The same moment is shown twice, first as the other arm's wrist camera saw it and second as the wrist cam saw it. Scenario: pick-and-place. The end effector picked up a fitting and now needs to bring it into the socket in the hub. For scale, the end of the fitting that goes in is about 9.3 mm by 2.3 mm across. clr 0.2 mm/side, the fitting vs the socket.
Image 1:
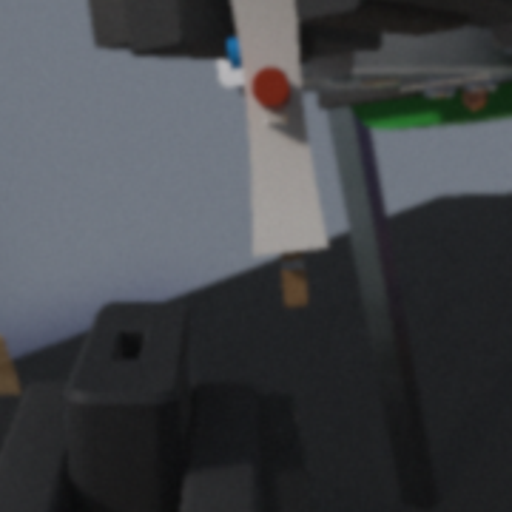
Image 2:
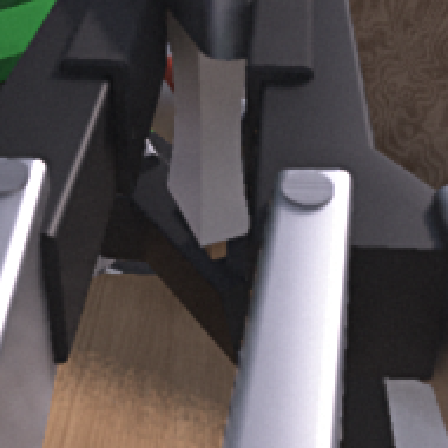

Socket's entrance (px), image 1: (129, 343)
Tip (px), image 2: (208, 239)
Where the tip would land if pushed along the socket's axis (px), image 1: (296, 321)
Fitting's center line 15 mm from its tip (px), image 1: (282, 160)

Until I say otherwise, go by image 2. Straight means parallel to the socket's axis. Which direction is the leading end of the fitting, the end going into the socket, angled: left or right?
left

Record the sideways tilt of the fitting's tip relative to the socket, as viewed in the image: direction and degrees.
Left, 10°
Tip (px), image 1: (297, 301)

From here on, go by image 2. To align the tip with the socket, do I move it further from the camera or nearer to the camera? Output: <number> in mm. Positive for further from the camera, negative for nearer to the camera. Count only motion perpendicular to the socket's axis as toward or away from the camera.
+13.2

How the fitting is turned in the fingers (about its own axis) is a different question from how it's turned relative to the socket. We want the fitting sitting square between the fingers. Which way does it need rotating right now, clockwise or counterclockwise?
It needs rotating clockwise, by 26°.

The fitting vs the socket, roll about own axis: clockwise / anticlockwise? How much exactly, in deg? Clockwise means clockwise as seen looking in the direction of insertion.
3° clockwise
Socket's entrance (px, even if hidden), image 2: (288, 186)
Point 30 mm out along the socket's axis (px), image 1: (118, 35)
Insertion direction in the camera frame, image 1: [0.00, 0.92, 0.40]
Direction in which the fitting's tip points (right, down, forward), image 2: [-0.02, 0.89, 0.45]
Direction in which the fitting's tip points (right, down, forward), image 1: [0.12, 0.96, 0.24]
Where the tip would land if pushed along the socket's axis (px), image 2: (210, 251)

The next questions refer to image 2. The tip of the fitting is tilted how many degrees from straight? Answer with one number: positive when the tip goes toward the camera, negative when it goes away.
-7°

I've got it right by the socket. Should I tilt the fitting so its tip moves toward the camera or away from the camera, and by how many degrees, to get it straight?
Tip toward the camera, 7°
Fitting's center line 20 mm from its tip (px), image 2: (206, 129)

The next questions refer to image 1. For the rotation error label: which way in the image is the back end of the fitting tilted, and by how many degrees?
Left, 7°

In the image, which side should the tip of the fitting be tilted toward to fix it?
Left
